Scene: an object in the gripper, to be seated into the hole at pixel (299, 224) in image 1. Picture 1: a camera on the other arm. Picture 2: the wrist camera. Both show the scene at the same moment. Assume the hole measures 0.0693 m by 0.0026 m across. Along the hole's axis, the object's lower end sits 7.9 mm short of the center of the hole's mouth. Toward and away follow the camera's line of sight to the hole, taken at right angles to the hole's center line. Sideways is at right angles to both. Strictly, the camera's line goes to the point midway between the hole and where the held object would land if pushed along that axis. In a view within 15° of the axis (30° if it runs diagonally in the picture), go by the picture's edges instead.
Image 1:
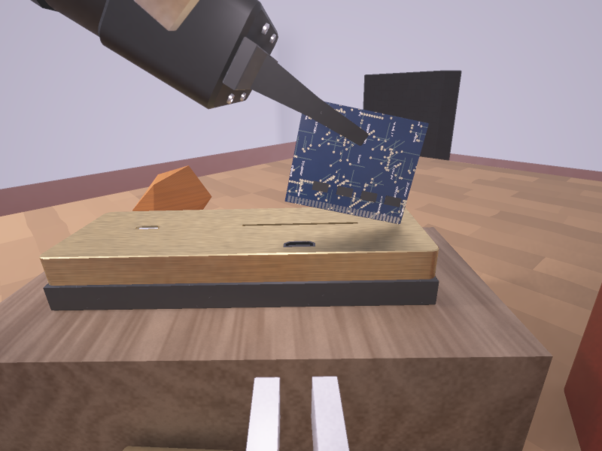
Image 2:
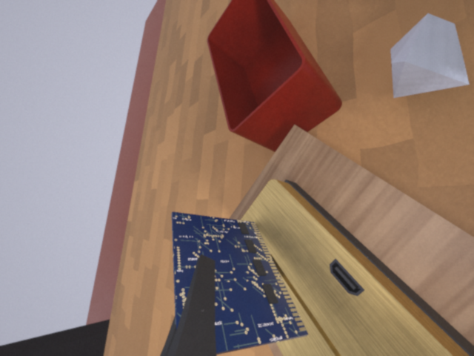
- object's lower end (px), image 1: (342, 213)

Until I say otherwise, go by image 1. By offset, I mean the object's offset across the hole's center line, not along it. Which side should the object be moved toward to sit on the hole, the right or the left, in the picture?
left
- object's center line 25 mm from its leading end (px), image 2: (237, 265)

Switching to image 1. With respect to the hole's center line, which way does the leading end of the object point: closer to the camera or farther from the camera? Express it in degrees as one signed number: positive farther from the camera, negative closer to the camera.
-9

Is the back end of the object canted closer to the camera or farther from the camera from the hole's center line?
farther
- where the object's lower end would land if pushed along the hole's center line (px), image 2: (282, 264)
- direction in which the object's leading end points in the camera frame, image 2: [0.87, 0.20, 0.45]
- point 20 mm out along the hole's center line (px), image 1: (298, 192)
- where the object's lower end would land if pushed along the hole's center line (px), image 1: (342, 225)

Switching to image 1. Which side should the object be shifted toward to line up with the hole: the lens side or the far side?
the far side

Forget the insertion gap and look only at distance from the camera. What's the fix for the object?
Move it away from the camera.
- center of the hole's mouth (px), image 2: (307, 310)
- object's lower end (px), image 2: (274, 266)
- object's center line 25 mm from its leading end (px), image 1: (352, 170)
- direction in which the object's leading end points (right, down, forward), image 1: [-0.20, 0.95, 0.24]
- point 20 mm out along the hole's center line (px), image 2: (286, 321)
